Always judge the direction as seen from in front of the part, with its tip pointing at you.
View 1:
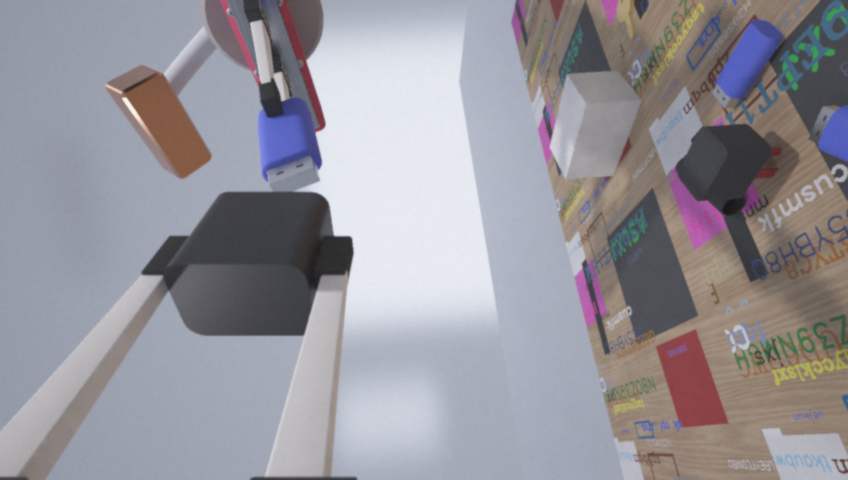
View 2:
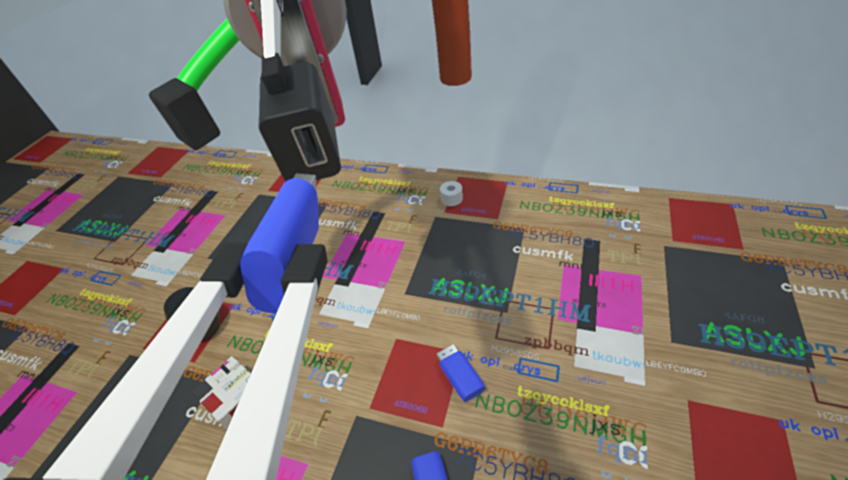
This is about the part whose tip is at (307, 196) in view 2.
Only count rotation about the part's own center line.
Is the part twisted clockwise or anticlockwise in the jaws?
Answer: anticlockwise

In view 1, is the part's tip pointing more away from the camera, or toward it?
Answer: toward

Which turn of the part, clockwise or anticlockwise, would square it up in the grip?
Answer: clockwise
